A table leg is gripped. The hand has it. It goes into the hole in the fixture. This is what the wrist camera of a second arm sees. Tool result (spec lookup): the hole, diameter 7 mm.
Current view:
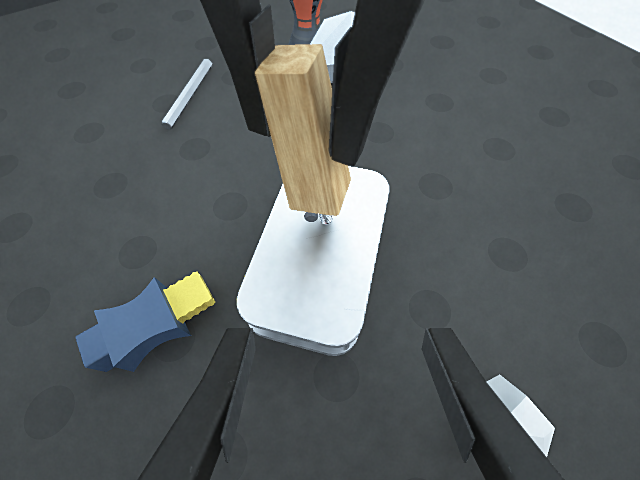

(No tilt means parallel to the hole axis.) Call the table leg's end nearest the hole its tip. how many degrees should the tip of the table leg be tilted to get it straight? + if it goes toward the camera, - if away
-5.7°
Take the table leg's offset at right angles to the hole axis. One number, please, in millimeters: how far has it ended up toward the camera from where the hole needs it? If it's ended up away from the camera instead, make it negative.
+2.8 mm
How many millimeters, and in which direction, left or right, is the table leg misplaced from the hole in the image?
7.5 mm, right
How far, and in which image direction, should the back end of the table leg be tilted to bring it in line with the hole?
8.3° to the right
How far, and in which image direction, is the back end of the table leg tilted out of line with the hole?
8.3° to the left
